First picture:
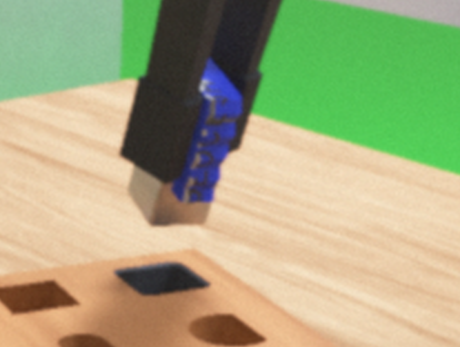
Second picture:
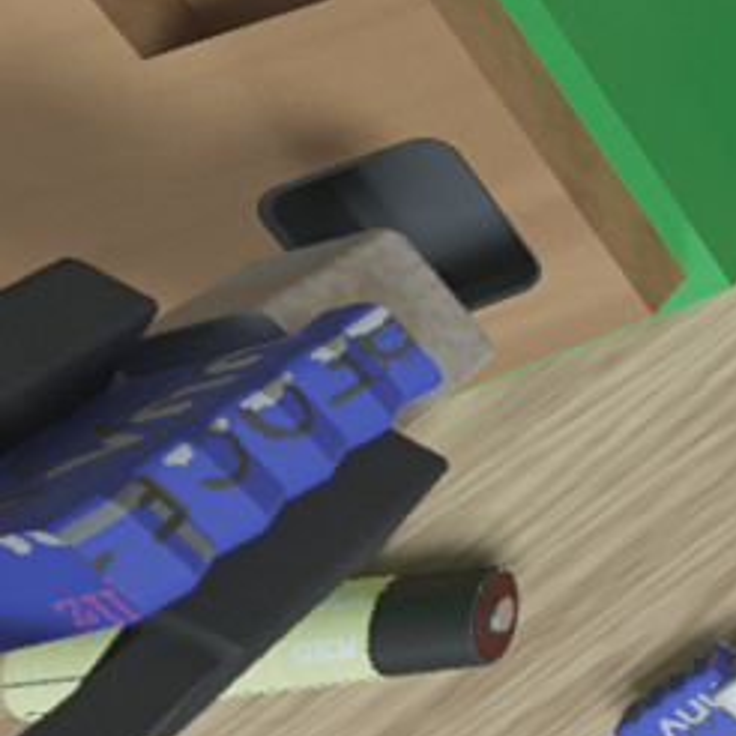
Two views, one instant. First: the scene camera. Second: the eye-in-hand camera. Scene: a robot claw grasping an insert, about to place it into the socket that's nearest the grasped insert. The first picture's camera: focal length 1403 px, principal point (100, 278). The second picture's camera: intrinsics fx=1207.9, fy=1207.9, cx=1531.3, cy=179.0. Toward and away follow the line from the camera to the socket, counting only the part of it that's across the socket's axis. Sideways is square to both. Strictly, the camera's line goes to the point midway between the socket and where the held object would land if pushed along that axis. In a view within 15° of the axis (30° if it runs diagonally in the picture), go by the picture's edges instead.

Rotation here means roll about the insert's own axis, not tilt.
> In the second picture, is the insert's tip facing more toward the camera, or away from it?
Away
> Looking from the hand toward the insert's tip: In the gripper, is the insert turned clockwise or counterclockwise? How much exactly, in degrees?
Clockwise, 28.4°
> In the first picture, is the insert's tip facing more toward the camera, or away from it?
Away
